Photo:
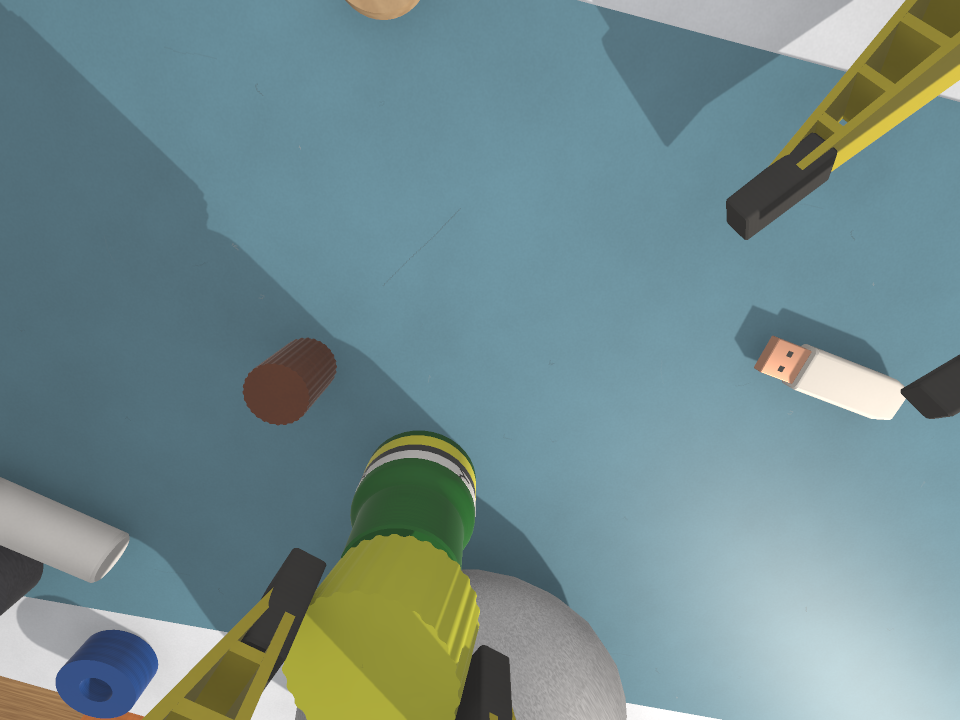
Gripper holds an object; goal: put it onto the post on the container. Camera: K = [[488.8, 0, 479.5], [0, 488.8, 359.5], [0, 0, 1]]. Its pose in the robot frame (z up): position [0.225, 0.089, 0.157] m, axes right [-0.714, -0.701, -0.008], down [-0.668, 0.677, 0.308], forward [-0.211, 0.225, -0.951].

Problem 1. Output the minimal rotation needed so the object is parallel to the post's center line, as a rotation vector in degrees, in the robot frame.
[1, -12, 0]

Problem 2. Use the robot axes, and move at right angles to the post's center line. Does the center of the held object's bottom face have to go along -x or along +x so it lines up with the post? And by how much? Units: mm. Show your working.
Move right ≈ -2.5 mm, along [-0.85, -0.53, 0.00]
Move farther from the camera ≈ -0.6 mm, along [-0.53, 0.85, 0.00]
x: -2.5 × -0.85 + -0.6 × -0.53 = 2.4 mm
Final answer: 2.4 mm +x

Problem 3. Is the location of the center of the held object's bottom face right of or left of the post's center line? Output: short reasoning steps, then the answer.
Leading end at (402, 606), post at (399, 578)
Gap along the axis ≈ 8.6 mm
Pushed straight on, it lands at (407, 581)
Its miss has a component of 9.2 px right
Scale that way ≈ 3.69 px/mm
Offset = 9.2 / 3.69 = 2.5 mm
Final answer: right

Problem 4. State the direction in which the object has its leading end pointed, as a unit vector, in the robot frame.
[-0.21, -0.02, -0.98]

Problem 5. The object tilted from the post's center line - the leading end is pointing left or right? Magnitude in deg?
11 deg right

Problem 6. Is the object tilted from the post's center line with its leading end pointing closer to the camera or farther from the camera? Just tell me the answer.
farther

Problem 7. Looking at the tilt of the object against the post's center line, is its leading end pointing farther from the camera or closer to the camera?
farther

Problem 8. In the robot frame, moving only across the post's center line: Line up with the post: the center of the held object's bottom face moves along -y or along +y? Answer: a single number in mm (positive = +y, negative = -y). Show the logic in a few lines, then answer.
Move right ≈ -2.5 mm, along [-0.85, -0.53, 0.00]
Move farther from the camera ≈ -0.6 mm, along [-0.53, 0.85, 0.00]
y: -2.5 × -0.53 + -0.6 × 0.85 = 0.8 mm
Final answer: 0.8

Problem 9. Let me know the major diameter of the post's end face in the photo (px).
118

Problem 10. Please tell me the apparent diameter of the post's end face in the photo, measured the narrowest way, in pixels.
95

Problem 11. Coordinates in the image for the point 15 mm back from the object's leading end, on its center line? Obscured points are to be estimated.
(380, 650)

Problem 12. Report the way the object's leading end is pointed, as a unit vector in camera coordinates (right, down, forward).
[0.18, -0.17, 0.97]

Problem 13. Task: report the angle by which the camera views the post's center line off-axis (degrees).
43

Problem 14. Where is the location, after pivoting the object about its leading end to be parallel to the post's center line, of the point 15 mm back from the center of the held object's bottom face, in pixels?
(392, 658)
